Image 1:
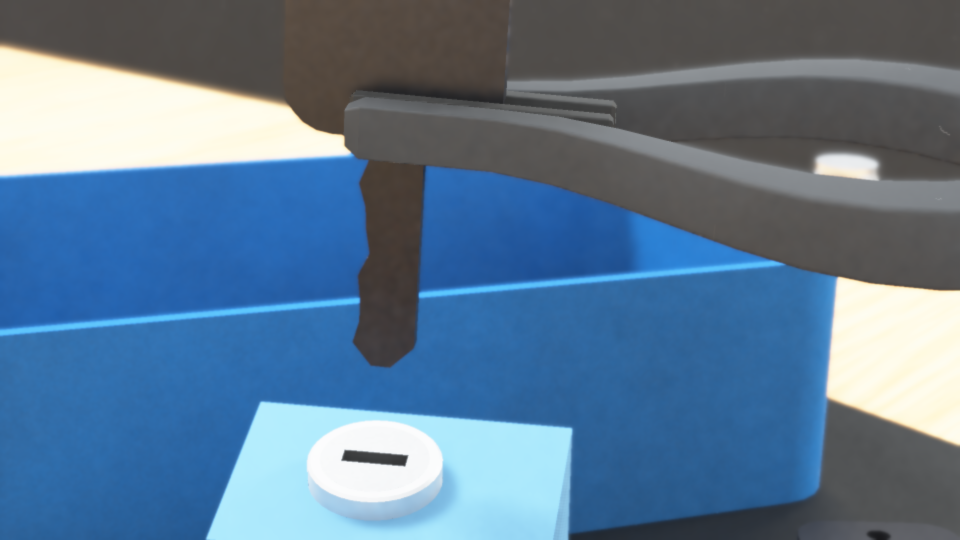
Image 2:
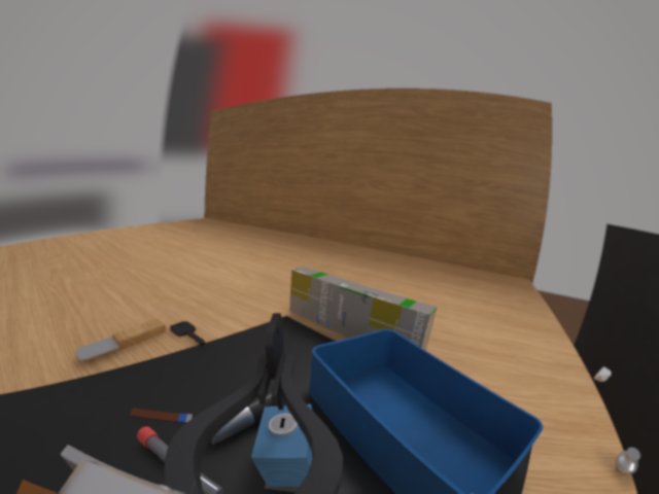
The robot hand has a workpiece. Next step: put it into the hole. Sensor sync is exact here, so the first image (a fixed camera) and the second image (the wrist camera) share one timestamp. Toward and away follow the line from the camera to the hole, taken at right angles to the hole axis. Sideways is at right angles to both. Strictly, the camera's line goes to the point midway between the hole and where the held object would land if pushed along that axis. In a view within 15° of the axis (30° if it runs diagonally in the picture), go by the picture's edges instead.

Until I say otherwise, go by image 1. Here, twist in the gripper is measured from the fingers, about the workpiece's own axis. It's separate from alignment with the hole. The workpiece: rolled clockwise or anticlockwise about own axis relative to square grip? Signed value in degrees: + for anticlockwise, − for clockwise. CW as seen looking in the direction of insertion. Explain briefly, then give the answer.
Across its leading end, its midline runs from (372, 361) to (391, 364)
Square in the fingers, that would run from (372, 361) to (391, 364)
So it's rolled about 0°
Final answer: 0

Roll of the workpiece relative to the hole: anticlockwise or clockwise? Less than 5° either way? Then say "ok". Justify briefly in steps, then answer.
Across its leading end, its midline runs from (372, 361) to (391, 364)
Matched to the hole, that would run from (372, 361) to (391, 364)
So it's rolled about 0°
Final answer: ok

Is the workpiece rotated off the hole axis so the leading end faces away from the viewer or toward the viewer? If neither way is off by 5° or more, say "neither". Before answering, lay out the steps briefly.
If it were straight, the workpiece would be seen about 56° from end-on
It's seen about 66° from end-on
Its rear end leans 66 - 56 = 10° away from the viewer, so its leading end points toward the viewer
Final answer: Toward

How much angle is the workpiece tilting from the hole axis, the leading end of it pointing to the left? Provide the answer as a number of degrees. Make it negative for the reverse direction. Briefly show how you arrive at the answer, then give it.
Leading end at (381, 363)
30 mm back along its center line: (392, 139)
If it were straight, that would be at (377, 155)
The difference has a component of 15.2 px to the right
At about 8.24 px/mm, that's 15.2 / 8.24 = 1.8 mm
Its rear end leans asin(1.8 / 30) = 3° that way, so its leading end points to the left
Final answer: +3

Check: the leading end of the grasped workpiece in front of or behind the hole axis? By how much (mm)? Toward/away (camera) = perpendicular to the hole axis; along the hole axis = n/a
Behind, 2.6 mm

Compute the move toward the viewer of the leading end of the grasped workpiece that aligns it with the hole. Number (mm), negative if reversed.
+2.6
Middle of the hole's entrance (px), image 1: (374, 458)
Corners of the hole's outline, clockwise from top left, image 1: (344, 449), (409, 455), (405, 467), (340, 461)
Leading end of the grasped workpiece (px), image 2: (281, 408)
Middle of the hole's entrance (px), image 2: (282, 423)
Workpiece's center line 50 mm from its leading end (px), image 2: (274, 335)
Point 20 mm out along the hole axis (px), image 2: (273, 399)
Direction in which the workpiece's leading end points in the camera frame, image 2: [-0.01, 0.97, 0.25]
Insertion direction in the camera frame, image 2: [0.16, 0.96, 0.21]
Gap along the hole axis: 13.1 mm
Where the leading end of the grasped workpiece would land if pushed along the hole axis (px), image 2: (287, 423)
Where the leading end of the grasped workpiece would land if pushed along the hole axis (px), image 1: (383, 446)

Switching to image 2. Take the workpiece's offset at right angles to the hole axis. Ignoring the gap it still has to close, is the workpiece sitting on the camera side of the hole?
Yes

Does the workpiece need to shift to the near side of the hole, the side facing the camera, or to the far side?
far
